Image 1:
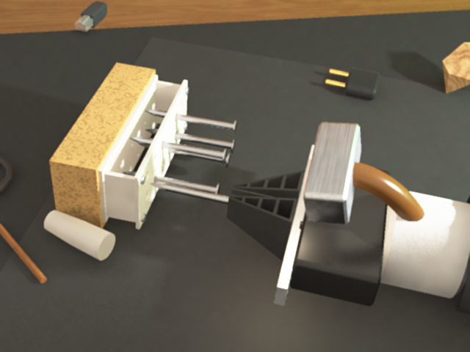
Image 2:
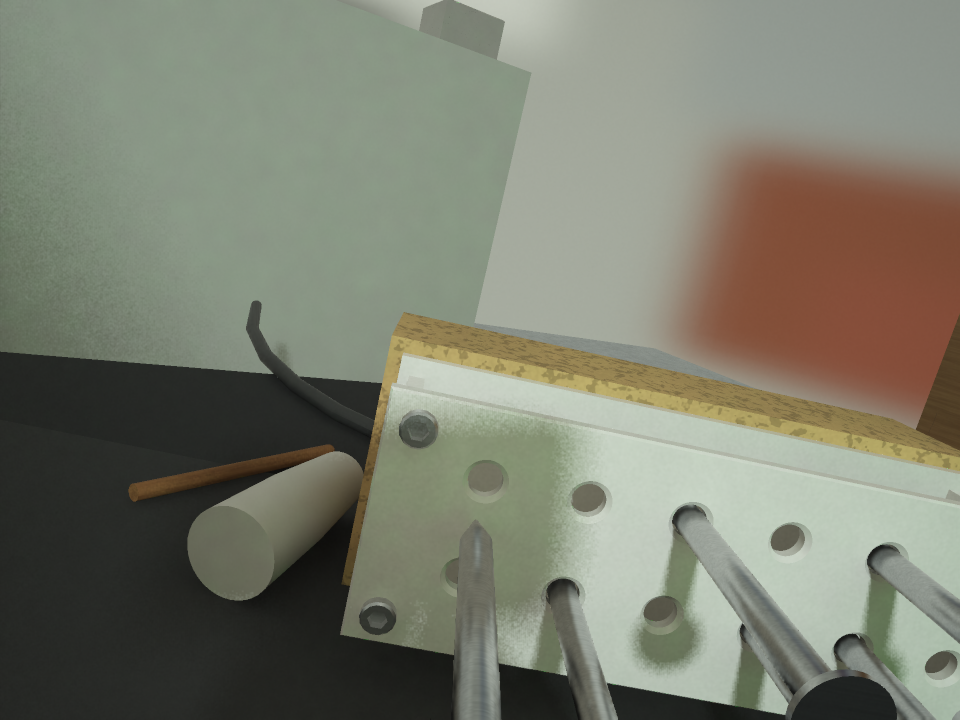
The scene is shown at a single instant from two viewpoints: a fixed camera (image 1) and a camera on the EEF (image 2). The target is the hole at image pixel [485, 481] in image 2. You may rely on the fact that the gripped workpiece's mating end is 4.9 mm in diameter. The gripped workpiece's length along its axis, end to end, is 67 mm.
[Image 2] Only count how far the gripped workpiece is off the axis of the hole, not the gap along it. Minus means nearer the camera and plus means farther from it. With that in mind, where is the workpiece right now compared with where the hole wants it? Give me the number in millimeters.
+5.8 mm
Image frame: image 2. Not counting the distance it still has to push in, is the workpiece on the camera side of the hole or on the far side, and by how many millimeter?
On the far side, 5.8 mm.
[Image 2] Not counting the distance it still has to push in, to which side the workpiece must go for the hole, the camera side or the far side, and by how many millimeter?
To the camera side, 5.8 mm.
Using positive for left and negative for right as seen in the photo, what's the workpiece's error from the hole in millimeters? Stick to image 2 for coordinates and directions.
+2.1 mm
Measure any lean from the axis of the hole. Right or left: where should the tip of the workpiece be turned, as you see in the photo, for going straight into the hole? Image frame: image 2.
left
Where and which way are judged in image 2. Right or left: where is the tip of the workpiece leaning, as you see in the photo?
right
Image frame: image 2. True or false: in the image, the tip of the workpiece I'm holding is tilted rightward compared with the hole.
True
